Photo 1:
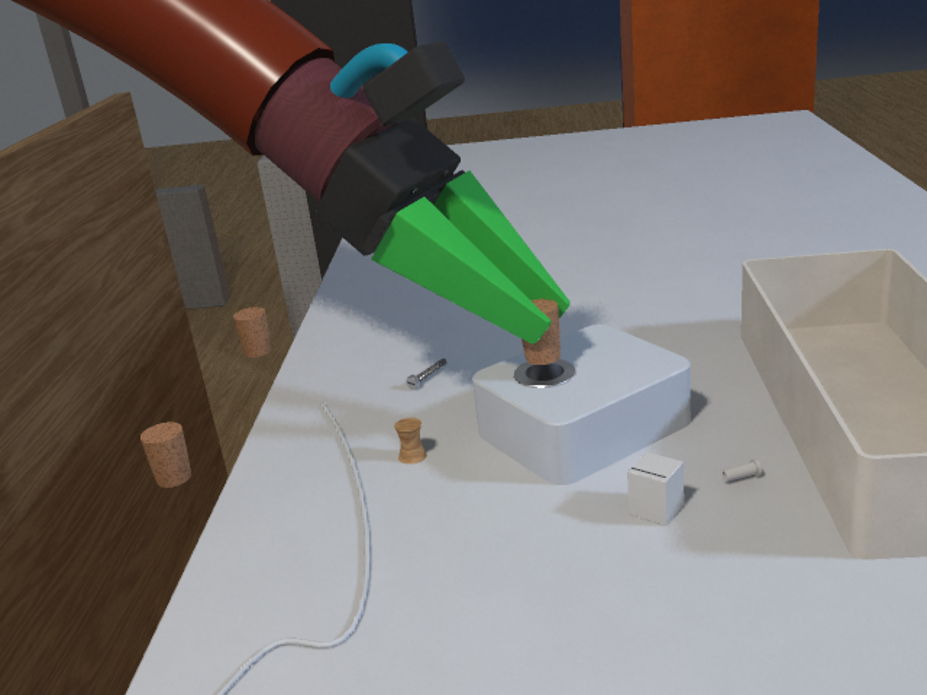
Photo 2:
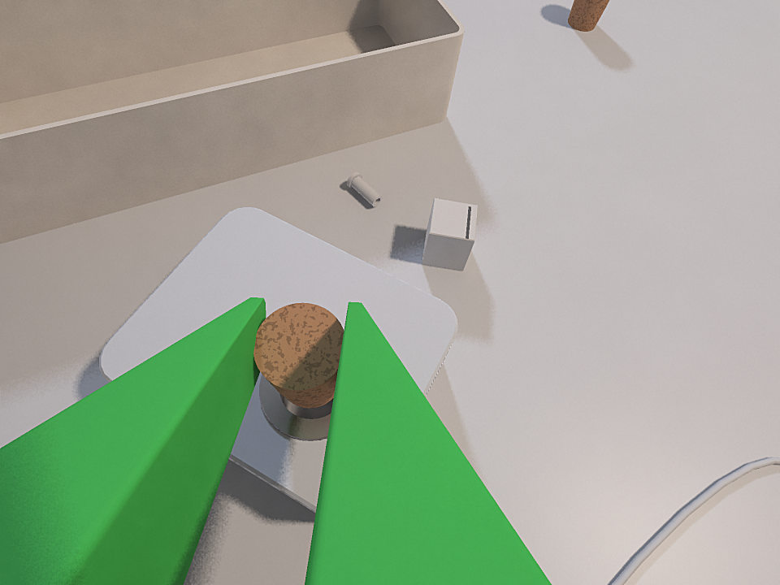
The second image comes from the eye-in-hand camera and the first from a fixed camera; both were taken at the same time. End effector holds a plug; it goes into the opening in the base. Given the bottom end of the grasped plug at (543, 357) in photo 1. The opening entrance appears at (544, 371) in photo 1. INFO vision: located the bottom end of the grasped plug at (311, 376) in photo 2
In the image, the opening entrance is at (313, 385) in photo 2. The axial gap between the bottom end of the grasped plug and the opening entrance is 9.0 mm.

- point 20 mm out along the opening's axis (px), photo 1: (541, 339)
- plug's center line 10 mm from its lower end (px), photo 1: (541, 341)
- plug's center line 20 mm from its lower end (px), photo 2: (304, 357)
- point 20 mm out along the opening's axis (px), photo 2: (308, 364)
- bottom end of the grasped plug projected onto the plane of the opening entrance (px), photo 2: (313, 385)
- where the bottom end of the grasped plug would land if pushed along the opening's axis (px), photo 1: (544, 371)
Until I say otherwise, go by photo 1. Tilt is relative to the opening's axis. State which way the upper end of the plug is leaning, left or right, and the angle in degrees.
Left, 3 degrees
